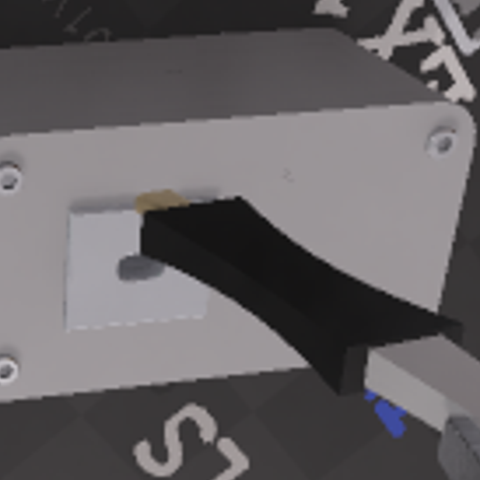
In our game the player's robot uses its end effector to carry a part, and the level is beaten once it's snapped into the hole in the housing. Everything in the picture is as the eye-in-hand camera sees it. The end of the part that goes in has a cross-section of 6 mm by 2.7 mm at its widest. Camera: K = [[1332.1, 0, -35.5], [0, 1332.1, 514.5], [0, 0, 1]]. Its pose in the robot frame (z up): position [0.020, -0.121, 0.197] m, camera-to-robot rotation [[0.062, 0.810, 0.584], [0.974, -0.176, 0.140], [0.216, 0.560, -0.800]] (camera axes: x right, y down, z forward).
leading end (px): (154, 201)
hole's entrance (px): (141, 266)
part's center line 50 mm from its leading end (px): (400, 359)
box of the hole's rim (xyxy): [117, 253, 165, 280]
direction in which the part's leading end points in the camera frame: [-0.36, -0.49, 0.79]
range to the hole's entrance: 18.6 cm
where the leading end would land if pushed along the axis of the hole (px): (135, 180)

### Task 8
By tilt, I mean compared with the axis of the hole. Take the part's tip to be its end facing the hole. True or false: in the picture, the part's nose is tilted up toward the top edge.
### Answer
False

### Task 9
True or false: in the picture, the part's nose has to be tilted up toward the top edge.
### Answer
True

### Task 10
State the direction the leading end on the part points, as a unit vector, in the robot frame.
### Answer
[0.04, -0.16, -0.99]

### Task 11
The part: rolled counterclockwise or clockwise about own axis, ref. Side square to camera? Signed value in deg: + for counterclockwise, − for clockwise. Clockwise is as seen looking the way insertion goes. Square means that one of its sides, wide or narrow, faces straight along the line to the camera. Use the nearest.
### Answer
35.0

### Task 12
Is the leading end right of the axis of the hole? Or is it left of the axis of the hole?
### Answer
left

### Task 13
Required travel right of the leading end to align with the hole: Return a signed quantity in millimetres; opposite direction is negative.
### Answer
2

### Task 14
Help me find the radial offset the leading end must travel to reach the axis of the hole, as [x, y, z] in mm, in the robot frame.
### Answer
[12.4, 1.0, 0.0]

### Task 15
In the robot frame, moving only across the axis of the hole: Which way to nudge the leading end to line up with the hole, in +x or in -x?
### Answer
+x

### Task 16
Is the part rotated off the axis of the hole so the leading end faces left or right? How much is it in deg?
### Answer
left, 8.8 degrees

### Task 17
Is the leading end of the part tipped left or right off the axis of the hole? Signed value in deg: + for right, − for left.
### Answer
-8.8

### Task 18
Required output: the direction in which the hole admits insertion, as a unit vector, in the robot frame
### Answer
[0.00, 0.00, -1.00]

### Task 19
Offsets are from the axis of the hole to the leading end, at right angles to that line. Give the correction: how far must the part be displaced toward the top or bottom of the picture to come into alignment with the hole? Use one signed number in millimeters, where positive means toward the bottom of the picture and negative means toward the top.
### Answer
+12 mm

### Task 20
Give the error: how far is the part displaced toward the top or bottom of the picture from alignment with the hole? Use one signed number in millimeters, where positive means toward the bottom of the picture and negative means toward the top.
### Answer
-12 mm
